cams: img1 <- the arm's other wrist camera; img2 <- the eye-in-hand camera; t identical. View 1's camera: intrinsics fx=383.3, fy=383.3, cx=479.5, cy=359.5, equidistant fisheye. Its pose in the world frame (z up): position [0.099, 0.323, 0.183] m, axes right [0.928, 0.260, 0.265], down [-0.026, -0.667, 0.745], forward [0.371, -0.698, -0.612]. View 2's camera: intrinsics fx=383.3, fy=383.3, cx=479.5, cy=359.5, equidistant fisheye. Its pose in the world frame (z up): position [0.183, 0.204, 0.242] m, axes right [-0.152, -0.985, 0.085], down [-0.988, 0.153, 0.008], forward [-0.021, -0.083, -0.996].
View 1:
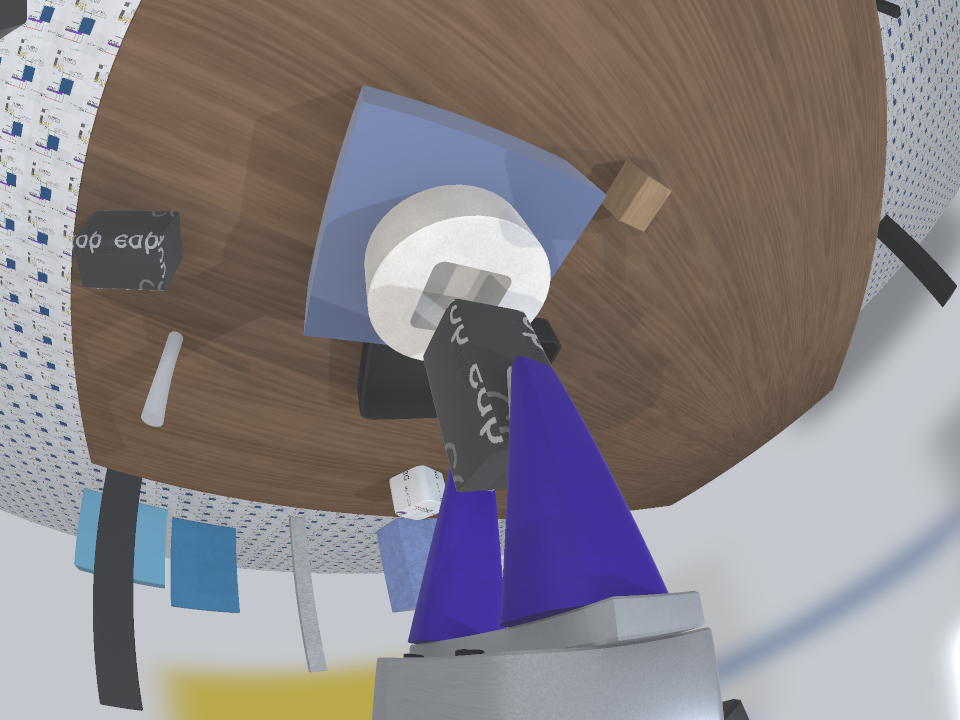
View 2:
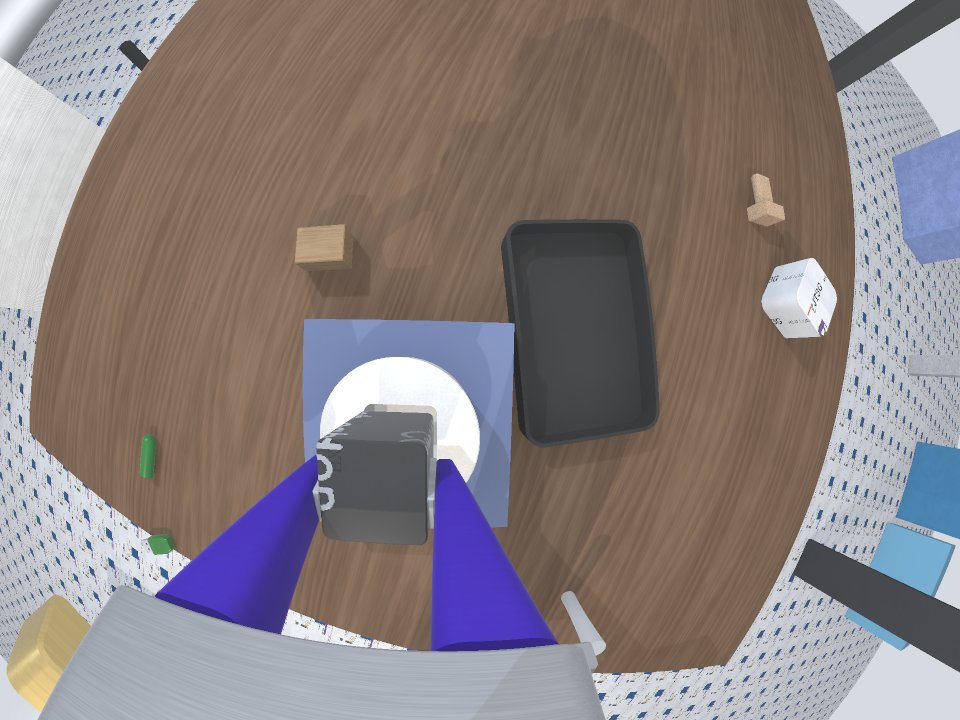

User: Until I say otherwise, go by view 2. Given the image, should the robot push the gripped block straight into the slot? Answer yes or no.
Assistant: Yes. It's lined up and straight, so slide it straight in.
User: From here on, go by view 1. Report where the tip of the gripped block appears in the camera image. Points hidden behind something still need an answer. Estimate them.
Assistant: [473, 335]
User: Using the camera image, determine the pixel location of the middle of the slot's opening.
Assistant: [460, 302]
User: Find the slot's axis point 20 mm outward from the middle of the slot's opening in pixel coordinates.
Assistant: [473, 337]
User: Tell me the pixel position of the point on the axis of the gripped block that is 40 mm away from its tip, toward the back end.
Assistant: [506, 428]
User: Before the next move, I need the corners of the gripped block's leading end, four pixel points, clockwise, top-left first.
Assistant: [452, 298], [525, 311], [490, 364], [422, 358]
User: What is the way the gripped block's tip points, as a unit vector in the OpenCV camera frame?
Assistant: [-0.27, -0.74, 0.61]
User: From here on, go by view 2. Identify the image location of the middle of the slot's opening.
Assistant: [400, 441]
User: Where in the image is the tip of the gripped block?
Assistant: [396, 448]
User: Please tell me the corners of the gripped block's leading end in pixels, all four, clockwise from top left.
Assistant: [360, 411], [432, 414], [432, 484], [362, 481]
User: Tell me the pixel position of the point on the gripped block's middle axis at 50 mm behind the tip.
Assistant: [373, 490]
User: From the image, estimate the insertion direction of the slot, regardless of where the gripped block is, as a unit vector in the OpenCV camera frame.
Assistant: [-0.09, -0.01, 1.00]
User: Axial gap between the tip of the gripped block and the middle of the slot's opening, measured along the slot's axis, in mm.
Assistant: 17.9 mm
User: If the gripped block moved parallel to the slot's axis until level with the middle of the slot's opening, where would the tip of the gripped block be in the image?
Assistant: [401, 439]
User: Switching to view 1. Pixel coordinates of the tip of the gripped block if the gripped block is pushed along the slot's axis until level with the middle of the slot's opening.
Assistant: [461, 303]
